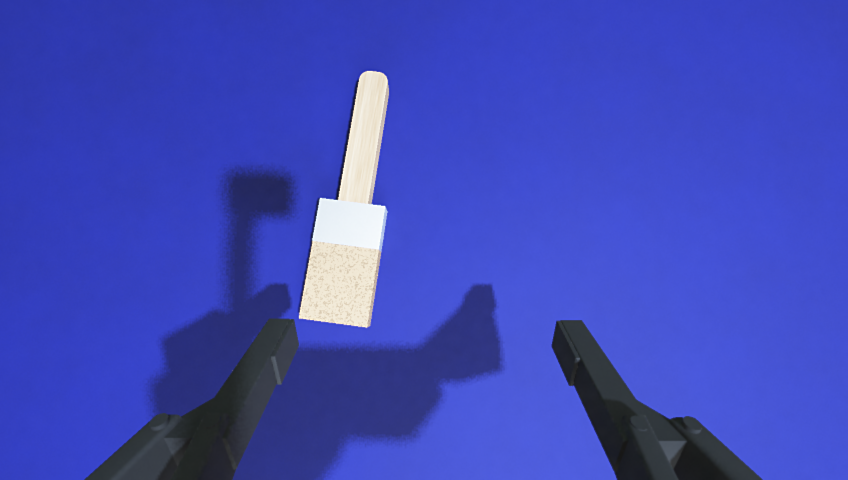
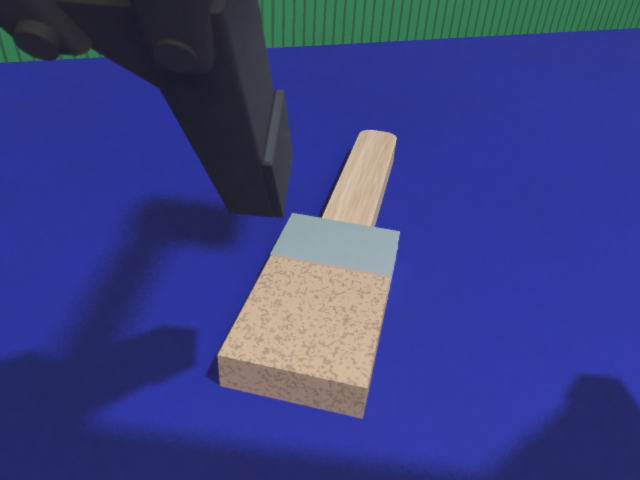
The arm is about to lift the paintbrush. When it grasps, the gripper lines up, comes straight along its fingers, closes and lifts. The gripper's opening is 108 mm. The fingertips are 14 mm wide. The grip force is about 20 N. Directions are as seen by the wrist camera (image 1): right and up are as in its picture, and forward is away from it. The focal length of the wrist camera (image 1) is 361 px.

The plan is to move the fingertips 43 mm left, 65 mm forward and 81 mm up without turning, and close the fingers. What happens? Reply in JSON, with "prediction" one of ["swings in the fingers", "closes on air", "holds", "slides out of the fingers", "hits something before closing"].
{"prediction": "holds"}

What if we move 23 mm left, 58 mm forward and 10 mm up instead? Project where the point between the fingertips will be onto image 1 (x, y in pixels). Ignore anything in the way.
(384, 290)

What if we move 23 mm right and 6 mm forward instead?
(477, 328)

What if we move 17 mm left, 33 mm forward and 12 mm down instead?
(392, 339)

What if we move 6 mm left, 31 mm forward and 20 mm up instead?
(413, 278)

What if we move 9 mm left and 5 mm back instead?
(402, 335)

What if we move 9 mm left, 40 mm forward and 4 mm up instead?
(408, 306)

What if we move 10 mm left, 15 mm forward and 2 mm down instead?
(404, 327)

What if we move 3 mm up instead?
(425, 324)
